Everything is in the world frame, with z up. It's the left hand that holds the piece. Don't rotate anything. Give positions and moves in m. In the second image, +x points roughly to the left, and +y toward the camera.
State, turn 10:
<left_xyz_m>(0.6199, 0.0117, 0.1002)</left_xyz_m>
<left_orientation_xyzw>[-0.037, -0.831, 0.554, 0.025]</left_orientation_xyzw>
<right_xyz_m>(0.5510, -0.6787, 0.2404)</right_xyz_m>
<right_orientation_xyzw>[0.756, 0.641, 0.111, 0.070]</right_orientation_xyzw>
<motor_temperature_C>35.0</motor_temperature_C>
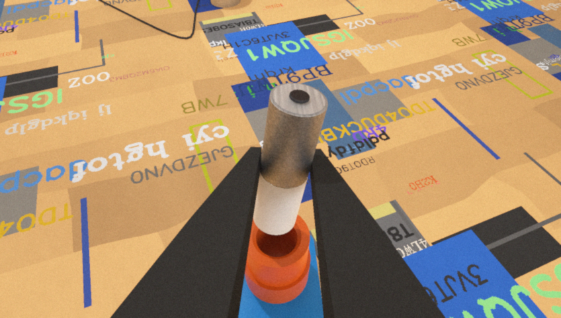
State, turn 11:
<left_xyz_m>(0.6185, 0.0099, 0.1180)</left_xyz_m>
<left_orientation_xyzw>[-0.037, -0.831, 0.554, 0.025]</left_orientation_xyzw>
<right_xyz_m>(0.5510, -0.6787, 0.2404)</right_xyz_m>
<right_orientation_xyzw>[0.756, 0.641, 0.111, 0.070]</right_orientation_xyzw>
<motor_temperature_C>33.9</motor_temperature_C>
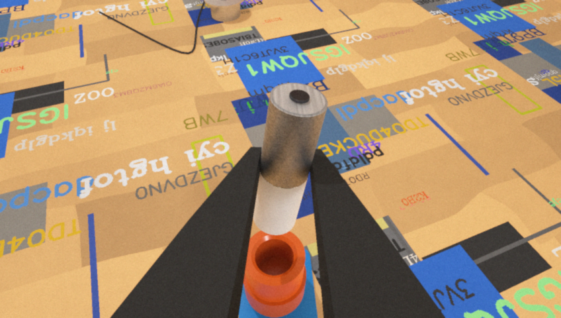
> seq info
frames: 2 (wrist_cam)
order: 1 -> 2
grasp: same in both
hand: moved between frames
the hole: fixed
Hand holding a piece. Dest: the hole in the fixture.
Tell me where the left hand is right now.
(0.6185, 0.0099, 0.1180)
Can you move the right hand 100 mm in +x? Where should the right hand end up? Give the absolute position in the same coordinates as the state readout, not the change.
(0.6510, -0.6787, 0.2404)
